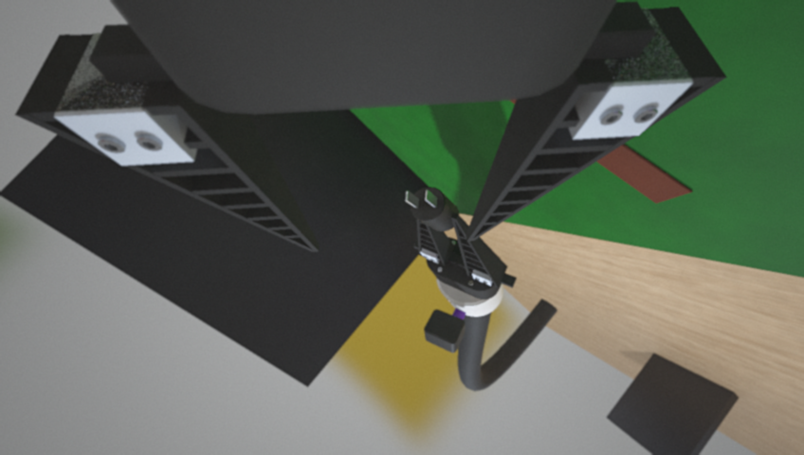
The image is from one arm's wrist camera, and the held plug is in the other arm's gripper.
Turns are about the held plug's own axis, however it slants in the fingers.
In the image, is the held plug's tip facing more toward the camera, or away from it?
Toward

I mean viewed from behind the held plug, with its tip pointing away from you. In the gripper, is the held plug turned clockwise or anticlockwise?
Clockwise
